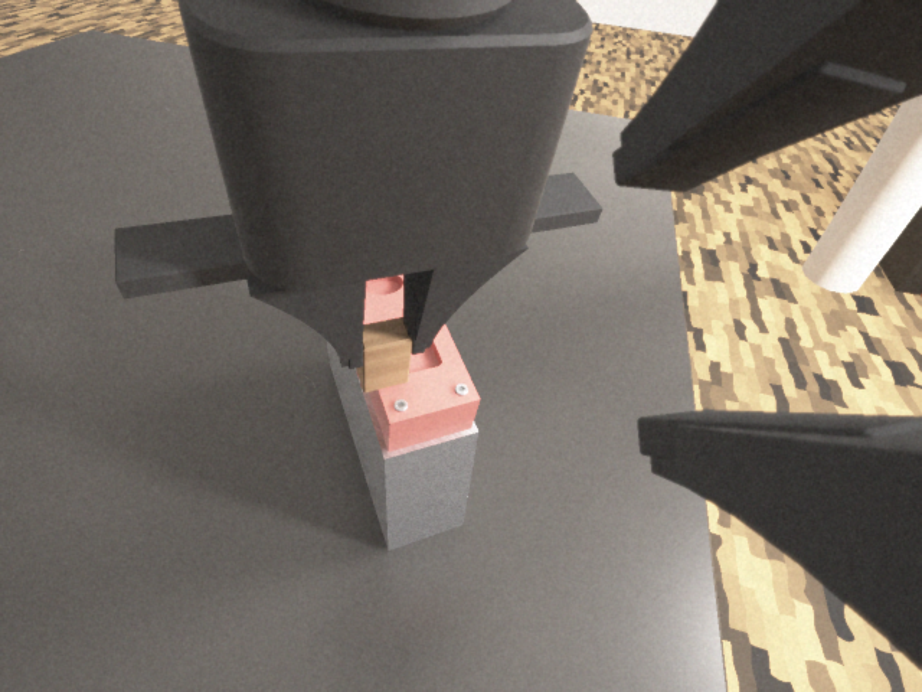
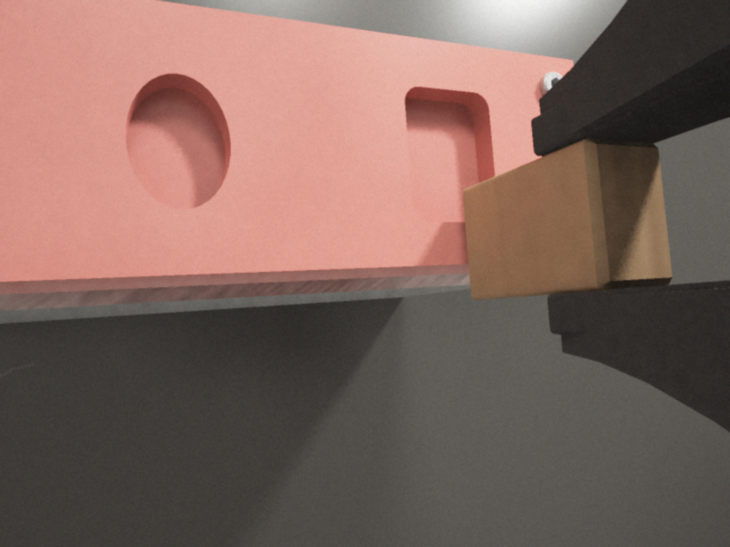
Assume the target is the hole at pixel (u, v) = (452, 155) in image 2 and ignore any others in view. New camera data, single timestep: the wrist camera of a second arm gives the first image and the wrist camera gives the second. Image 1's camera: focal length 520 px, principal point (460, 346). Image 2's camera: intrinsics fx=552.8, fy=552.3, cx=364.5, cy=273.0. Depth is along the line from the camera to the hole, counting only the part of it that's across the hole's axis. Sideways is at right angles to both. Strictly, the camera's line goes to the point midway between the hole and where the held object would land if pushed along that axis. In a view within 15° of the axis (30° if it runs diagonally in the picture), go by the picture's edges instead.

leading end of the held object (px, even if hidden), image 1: (382, 376)
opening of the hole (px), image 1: (412, 355)
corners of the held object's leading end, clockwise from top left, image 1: (358, 370), (398, 361), (405, 382), (365, 391)
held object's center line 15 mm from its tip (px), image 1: (382, 352)
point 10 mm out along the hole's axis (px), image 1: (414, 339)
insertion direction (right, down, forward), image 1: [-0.13, 0.61, 0.78]
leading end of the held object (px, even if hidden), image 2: (494, 244)
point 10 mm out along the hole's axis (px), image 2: (491, 133)
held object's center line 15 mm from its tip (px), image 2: (564, 228)
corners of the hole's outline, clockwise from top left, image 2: (403, 84), (487, 93), (499, 221), (413, 221)
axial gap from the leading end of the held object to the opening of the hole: 0.1 mm
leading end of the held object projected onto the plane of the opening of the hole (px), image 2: (493, 244)
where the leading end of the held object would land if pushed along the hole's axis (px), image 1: (382, 376)
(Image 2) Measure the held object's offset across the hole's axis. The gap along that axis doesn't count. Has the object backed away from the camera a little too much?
Yes
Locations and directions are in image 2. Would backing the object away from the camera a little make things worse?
Yes
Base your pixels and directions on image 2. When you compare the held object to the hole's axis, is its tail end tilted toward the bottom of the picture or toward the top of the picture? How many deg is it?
0°
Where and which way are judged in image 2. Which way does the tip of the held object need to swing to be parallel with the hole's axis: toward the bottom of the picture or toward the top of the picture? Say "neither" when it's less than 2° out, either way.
neither
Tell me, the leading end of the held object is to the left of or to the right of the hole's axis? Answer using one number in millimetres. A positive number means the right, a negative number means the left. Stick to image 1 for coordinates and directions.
-10.8
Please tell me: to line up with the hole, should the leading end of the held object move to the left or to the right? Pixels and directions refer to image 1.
right
